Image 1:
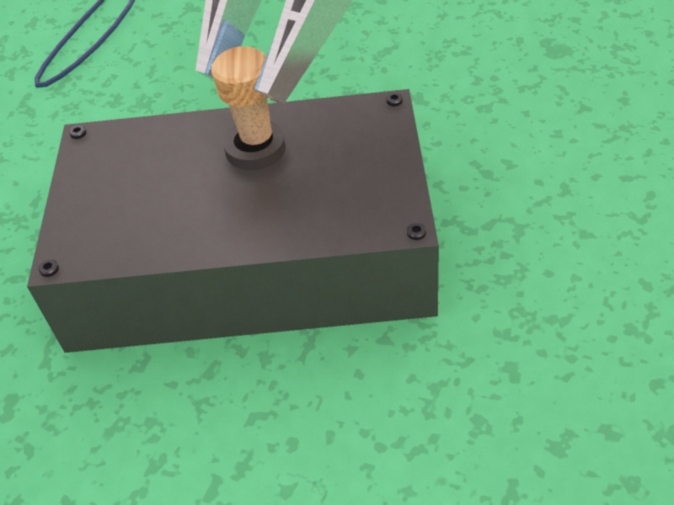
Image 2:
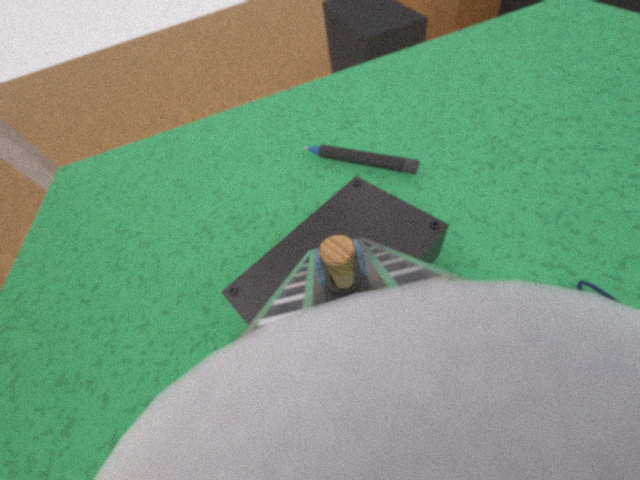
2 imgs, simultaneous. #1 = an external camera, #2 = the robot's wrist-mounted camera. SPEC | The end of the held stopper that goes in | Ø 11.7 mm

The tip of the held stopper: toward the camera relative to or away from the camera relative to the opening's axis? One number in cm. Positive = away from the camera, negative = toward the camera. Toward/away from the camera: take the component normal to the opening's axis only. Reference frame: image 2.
-0.22
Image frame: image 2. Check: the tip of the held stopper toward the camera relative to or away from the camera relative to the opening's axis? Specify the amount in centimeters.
toward, 0.22 cm
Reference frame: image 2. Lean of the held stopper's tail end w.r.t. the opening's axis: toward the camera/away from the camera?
away
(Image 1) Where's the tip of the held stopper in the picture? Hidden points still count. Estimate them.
(255, 133)
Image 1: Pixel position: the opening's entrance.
(253, 138)
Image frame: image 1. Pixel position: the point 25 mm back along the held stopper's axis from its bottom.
(240, 69)
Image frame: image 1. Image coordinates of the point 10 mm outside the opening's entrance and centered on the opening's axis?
(248, 113)
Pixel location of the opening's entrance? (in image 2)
(342, 276)
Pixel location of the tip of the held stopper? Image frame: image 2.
(343, 279)
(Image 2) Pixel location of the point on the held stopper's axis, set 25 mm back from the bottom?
(337, 252)
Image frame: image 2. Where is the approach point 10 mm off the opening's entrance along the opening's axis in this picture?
(339, 266)
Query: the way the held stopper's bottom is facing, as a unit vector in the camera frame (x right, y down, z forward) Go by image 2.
[0.18, 0.60, 0.78]
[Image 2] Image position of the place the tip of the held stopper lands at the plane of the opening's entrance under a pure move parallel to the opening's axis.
(344, 279)
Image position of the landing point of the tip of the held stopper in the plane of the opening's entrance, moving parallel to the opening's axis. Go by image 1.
(255, 134)
